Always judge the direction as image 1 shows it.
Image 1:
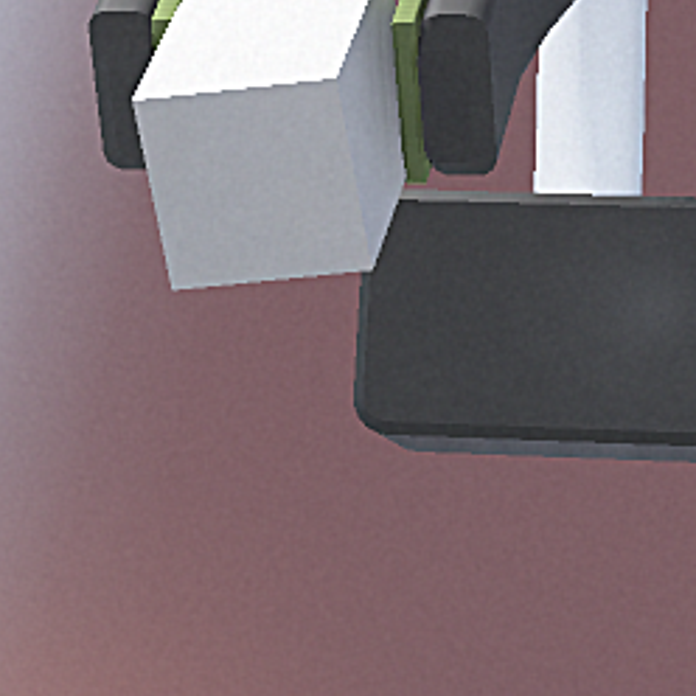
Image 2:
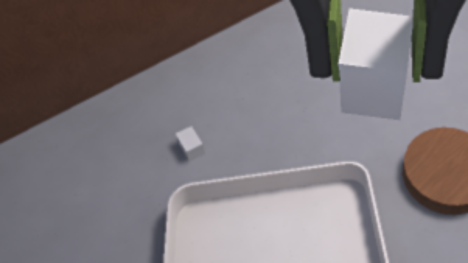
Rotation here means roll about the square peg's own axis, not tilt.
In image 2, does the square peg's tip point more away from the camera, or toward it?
Away

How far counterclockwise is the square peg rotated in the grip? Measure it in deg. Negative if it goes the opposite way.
7

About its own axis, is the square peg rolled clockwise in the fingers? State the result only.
No
